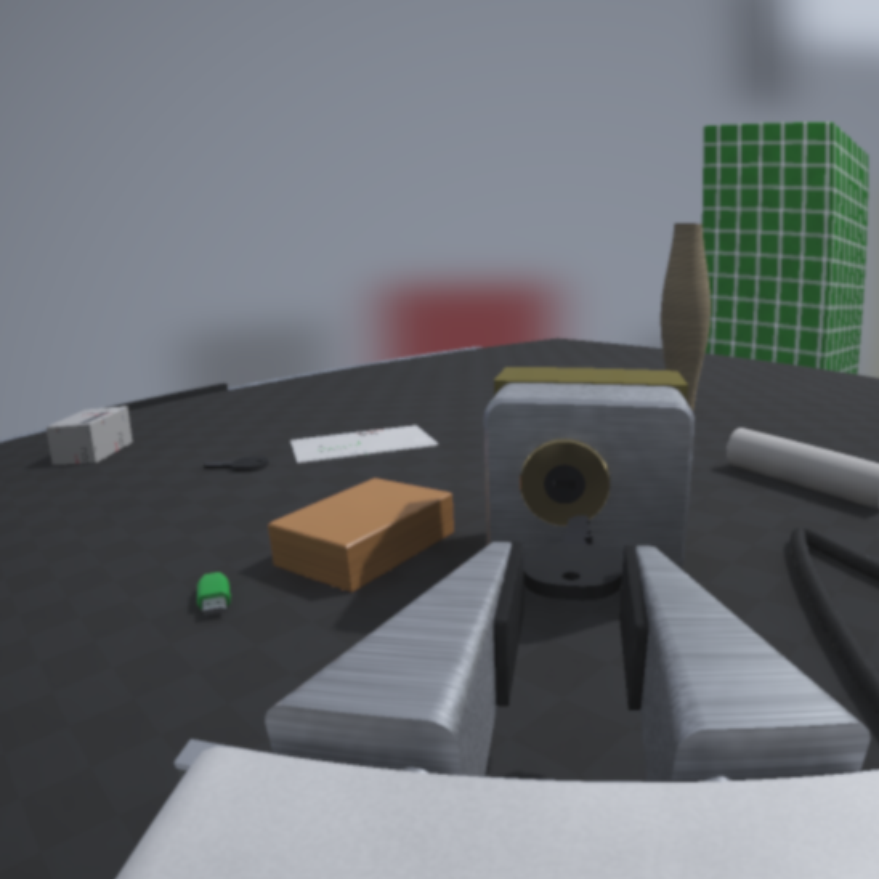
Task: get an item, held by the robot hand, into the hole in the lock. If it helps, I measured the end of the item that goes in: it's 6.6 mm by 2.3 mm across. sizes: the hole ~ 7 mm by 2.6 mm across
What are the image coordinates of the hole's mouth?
(564, 484)
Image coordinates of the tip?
(582, 519)
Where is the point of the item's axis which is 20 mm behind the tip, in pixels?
(576, 551)
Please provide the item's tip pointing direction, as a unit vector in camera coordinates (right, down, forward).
[0.09, -0.32, 0.94]
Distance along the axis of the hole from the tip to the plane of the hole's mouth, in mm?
32.6 mm
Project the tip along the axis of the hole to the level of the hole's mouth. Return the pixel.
(585, 480)
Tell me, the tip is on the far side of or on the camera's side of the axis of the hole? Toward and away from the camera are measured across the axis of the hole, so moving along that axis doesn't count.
Camera's side
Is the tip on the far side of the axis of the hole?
No
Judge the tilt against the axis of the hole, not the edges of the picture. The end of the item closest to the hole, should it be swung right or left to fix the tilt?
It should be swung left.
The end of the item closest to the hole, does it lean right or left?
It leans right.
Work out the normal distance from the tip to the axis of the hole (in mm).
6.4
